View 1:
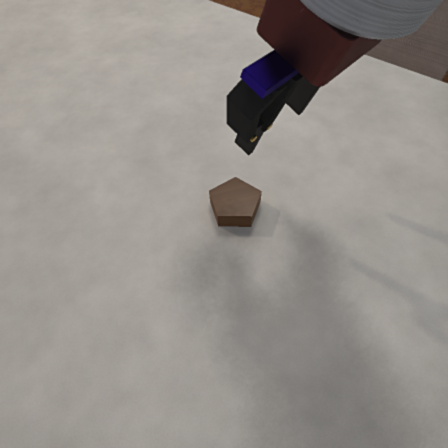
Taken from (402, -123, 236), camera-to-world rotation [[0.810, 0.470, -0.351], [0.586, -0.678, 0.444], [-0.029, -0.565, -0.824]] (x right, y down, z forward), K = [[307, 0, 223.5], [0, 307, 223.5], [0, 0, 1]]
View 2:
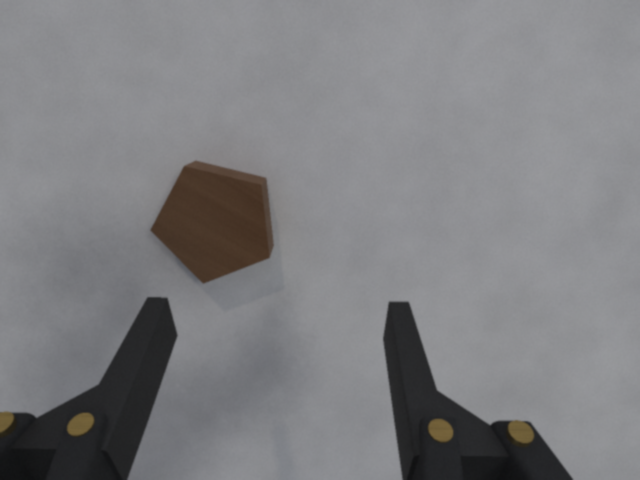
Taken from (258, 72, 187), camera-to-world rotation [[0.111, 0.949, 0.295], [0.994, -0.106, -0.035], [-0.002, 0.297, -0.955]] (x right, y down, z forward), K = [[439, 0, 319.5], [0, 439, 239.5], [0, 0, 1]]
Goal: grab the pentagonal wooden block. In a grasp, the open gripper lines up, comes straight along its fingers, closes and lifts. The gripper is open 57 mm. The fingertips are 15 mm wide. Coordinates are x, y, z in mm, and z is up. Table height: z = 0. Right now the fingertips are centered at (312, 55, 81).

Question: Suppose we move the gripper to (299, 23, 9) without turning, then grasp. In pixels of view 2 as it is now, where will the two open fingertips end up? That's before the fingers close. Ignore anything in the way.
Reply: (145, 217) and (282, 220)

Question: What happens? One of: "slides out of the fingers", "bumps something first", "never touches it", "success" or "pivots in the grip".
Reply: success

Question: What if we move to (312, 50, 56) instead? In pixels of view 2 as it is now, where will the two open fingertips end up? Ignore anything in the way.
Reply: (180, 282) and (357, 286)
